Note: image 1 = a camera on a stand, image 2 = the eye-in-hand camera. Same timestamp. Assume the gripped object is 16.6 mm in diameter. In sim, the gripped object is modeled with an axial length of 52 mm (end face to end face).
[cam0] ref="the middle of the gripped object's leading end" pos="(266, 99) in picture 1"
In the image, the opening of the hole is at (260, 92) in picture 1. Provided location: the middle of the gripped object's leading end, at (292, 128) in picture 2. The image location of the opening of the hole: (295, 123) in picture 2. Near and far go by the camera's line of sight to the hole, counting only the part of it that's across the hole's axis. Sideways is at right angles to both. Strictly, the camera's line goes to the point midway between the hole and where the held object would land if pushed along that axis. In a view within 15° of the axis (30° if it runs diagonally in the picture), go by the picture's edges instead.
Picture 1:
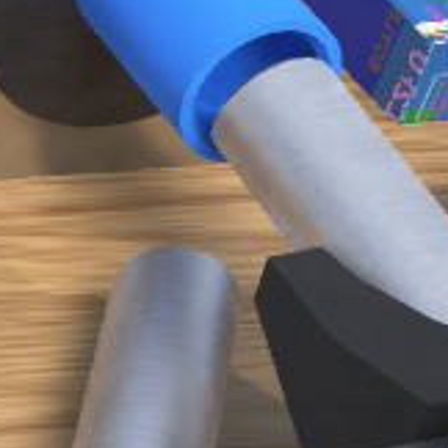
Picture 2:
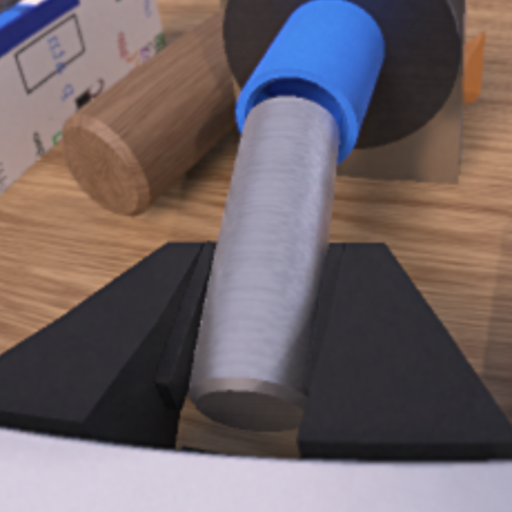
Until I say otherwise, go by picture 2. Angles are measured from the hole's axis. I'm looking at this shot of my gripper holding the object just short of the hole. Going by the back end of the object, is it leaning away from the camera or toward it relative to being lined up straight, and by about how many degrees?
Away from the camera, 6°
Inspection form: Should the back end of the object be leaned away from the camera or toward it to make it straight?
The back end should be leaned 6° toward the camera.
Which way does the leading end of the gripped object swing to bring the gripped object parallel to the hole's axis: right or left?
right
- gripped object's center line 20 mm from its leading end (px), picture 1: (353, 212)
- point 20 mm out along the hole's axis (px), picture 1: (341, 185)
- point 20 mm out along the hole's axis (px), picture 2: (262, 195)
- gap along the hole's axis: 1.6 mm
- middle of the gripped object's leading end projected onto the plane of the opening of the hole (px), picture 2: (295, 123)
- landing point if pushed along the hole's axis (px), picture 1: (260, 92)
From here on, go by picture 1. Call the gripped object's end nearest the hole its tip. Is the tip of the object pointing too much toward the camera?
Yes
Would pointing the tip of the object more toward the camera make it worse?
Yes
